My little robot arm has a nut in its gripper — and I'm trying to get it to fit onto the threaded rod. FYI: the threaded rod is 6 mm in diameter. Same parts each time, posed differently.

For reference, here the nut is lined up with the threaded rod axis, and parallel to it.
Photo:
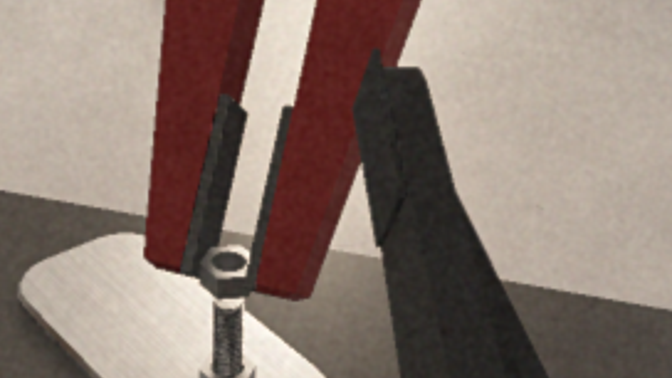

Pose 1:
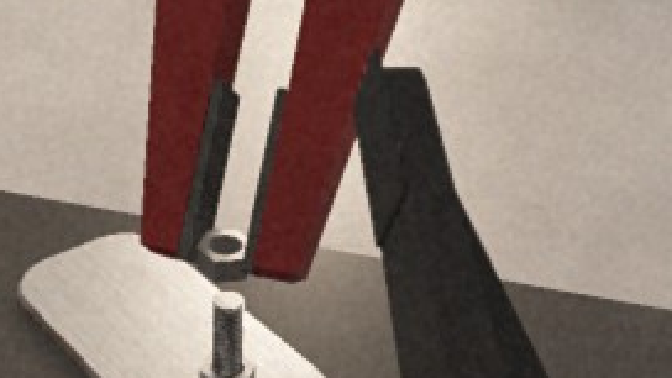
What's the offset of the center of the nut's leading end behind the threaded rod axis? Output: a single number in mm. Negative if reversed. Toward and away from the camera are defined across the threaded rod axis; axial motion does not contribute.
1.9

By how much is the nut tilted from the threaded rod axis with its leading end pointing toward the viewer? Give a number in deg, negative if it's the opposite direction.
0

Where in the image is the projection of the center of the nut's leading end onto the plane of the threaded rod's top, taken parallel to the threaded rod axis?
(224, 293)

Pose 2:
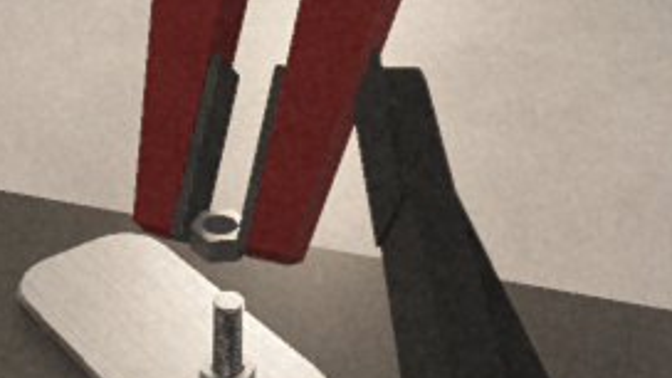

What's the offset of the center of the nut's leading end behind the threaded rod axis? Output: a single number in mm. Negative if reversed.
-0.2

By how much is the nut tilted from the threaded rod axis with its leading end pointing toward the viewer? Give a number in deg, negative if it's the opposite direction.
0

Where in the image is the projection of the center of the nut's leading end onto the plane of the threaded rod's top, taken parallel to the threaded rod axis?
(219, 300)

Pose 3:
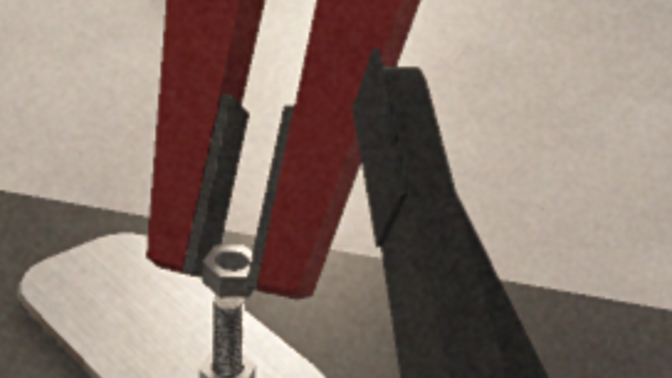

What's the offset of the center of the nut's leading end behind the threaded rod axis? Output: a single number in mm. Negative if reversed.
1.1

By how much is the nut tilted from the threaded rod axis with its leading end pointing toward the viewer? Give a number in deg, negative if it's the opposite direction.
0

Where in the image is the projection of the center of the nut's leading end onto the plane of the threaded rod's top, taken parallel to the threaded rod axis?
(230, 296)

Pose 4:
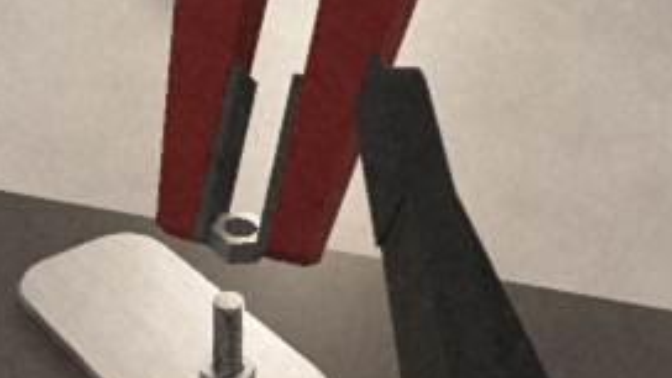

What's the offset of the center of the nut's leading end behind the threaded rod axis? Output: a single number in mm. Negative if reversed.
6.3

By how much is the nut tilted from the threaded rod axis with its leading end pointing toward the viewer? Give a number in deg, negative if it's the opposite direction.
-1

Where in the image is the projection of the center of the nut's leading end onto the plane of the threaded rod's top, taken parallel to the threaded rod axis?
(238, 279)

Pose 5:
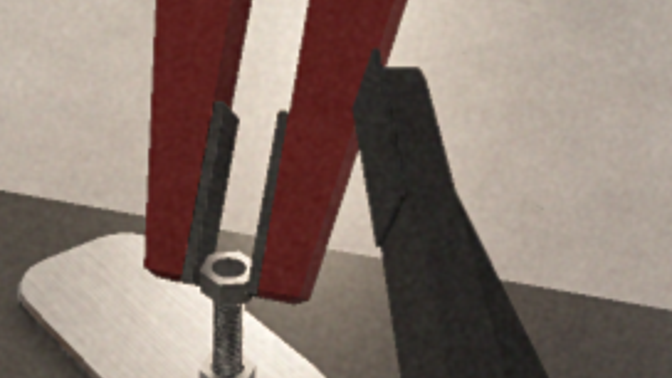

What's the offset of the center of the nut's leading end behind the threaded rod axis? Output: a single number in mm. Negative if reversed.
0.0

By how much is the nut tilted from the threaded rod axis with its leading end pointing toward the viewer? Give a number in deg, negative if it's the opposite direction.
0

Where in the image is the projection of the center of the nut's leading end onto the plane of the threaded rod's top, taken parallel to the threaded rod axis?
(228, 299)
